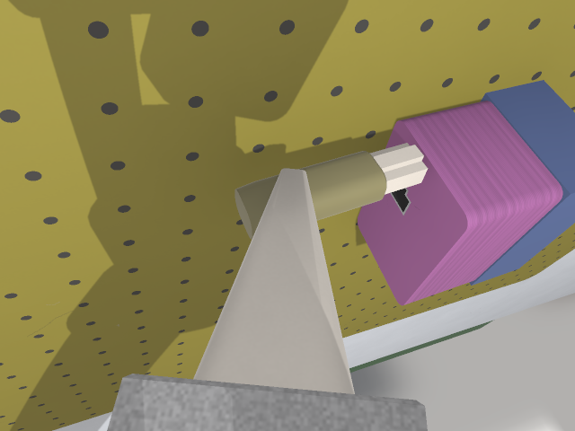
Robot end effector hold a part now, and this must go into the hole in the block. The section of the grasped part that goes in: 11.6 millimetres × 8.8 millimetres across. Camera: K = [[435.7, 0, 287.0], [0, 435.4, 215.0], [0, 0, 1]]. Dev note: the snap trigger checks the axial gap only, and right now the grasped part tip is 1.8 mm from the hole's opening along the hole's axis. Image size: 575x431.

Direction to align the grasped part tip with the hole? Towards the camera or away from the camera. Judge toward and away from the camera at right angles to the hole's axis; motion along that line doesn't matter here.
Away

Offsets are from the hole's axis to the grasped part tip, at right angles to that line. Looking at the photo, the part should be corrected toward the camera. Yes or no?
No

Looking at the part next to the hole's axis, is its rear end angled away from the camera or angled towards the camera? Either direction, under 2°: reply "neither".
neither

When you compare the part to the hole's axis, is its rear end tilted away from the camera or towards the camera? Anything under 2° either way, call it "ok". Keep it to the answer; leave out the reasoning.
ok

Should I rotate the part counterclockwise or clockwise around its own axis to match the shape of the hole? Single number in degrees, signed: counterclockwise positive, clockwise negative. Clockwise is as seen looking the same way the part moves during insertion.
-4

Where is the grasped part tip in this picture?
x=414, y=162

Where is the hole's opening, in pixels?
x=398, y=194

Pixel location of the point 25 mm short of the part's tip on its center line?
x=343, y=183

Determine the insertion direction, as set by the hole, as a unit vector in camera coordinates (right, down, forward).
[0.93, -0.25, 0.25]

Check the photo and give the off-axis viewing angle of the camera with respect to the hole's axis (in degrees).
61

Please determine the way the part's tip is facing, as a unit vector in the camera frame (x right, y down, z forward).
[0.92, -0.29, 0.27]

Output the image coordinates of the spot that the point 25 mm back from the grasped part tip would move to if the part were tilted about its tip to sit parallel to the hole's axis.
x=342, y=181

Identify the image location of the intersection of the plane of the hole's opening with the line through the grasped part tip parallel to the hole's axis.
x=420, y=161

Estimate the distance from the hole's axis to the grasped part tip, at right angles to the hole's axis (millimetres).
20.5
